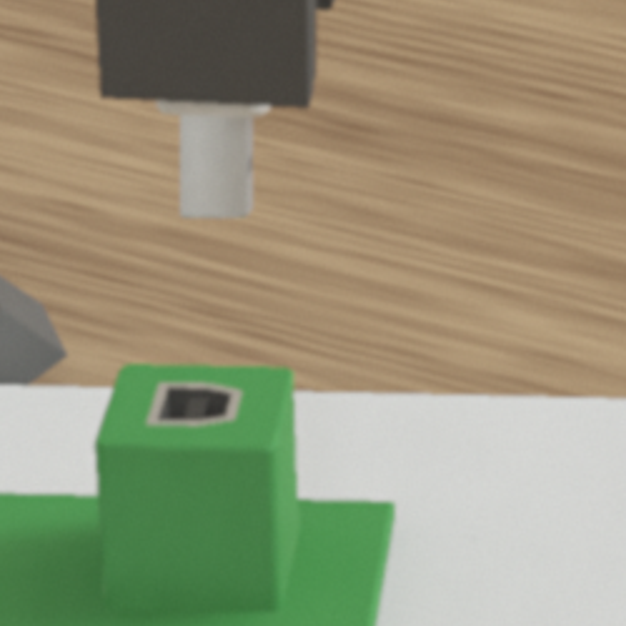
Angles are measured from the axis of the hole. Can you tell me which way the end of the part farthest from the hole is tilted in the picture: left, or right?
Right
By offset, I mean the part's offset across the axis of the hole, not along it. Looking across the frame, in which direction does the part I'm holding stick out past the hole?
To the right.
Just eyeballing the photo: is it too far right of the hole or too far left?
It's too far right.
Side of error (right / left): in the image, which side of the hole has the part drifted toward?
Right
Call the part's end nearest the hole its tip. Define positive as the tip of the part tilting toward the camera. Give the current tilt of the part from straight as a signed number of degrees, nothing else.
15
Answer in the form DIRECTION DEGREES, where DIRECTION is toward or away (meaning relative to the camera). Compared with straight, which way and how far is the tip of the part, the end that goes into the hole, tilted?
toward 15
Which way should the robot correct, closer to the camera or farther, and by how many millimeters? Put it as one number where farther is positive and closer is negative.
+3.4 mm
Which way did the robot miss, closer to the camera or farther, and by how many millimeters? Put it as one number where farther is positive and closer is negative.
-3.4 mm
